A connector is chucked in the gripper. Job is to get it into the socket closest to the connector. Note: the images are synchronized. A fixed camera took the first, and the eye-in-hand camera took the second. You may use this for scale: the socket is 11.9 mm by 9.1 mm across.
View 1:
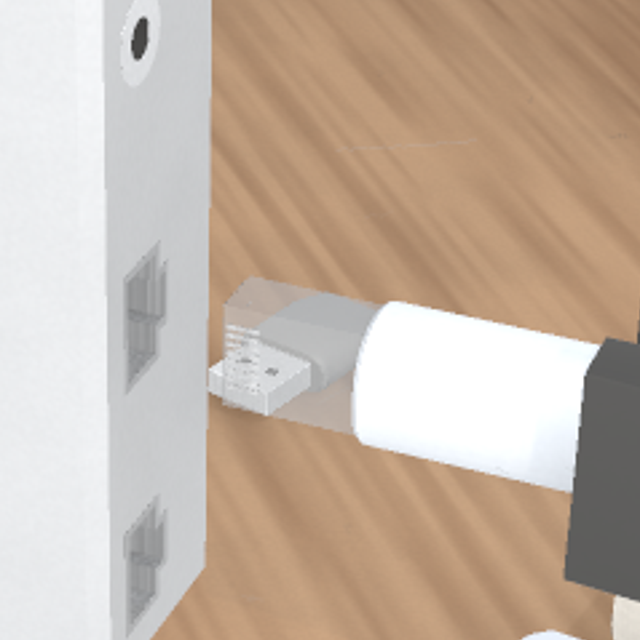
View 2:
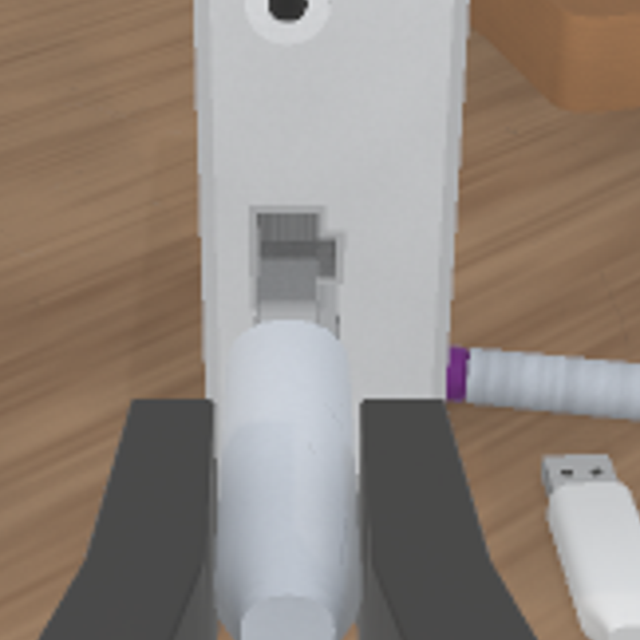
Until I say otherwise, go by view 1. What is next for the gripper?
It's lined up and straight, so guide it straight in.
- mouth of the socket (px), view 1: [141, 318]
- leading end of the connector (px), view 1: [234, 339]
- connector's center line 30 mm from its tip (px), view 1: [517, 403]
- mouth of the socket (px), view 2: [287, 257]
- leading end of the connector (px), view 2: [287, 302]
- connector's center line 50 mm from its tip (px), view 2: [287, 593]
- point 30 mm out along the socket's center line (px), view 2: [287, 401]
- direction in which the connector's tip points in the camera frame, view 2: [0.00, -0.55, 0.83]
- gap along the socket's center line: 10.2 mm
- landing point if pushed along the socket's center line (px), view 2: [287, 257]
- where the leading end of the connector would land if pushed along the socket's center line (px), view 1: [141, 318]
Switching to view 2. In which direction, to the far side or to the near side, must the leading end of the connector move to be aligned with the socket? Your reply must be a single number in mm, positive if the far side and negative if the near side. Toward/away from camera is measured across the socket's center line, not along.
0.0
